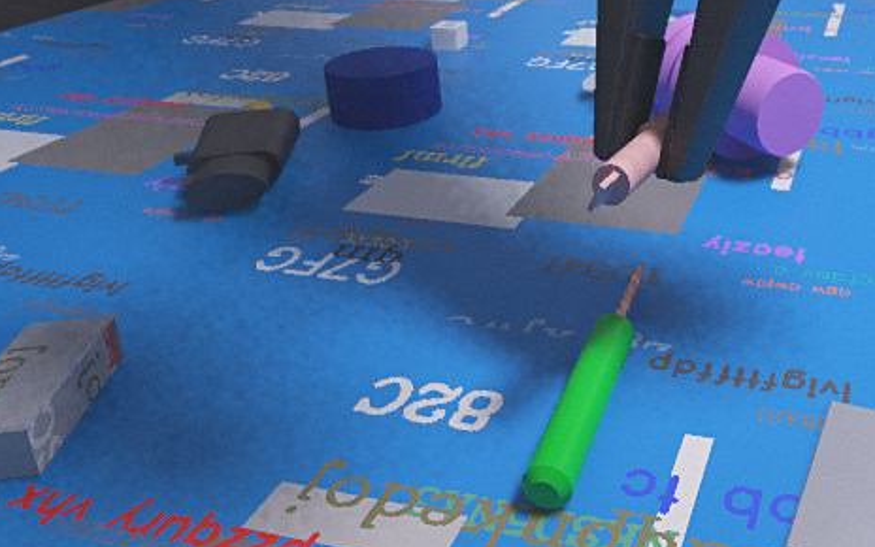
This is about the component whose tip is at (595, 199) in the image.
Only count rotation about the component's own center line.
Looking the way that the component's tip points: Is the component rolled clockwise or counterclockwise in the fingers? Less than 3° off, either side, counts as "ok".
Counterclockwise
